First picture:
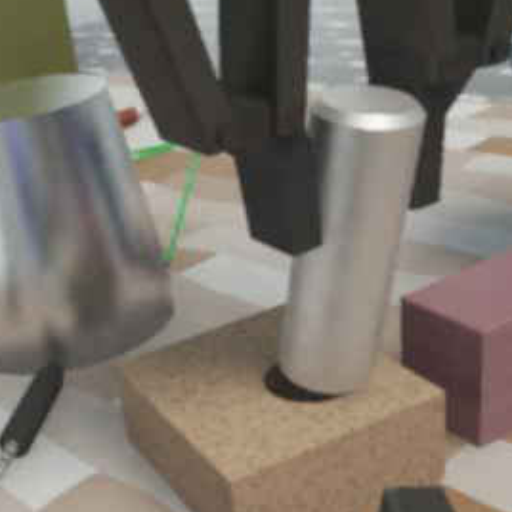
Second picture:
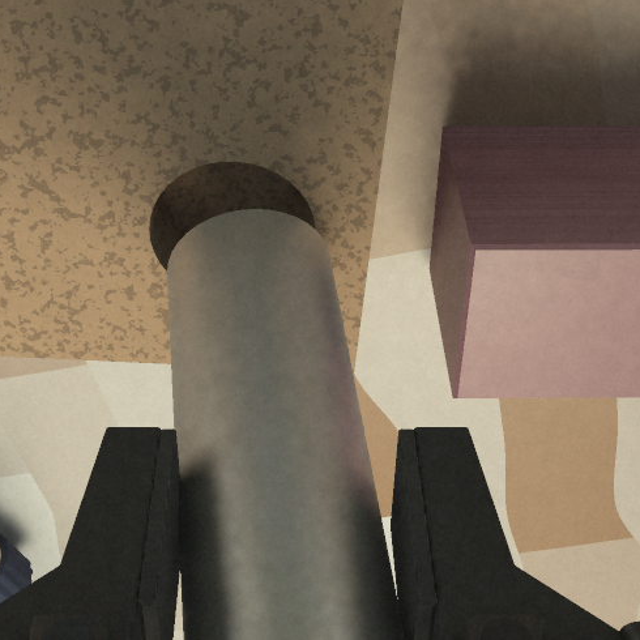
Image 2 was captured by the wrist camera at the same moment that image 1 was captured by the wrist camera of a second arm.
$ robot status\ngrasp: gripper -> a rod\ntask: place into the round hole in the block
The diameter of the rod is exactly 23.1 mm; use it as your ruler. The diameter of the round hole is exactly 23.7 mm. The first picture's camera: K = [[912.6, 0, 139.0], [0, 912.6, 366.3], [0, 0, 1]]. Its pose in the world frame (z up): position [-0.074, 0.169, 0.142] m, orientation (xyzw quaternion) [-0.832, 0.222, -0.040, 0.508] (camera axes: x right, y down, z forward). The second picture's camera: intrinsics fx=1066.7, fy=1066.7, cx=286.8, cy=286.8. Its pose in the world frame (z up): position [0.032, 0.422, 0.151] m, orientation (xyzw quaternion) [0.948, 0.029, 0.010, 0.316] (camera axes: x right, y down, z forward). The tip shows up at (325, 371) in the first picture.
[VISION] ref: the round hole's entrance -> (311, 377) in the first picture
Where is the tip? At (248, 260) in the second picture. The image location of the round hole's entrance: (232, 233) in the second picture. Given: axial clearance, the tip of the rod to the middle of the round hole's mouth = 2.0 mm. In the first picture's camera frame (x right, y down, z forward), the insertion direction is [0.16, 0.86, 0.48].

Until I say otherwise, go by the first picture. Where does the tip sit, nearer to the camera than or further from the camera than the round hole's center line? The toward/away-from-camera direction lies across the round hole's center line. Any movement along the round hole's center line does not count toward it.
Nearer
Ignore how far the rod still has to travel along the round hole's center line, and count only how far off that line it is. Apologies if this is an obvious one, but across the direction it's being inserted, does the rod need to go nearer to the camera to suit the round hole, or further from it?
further
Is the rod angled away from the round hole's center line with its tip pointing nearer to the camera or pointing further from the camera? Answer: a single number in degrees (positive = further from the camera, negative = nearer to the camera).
3.9
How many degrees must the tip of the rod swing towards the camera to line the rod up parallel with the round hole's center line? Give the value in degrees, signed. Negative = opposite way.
3.9
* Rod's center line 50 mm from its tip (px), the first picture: (356, 178)
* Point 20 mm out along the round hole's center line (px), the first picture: (305, 304)
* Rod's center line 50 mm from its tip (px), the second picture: (286, 577)
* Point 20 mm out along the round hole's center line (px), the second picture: (226, 321)
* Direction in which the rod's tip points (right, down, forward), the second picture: [-0.11, -0.72, 0.69]
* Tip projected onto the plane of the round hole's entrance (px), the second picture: (248, 252)
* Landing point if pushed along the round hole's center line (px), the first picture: (326, 379)
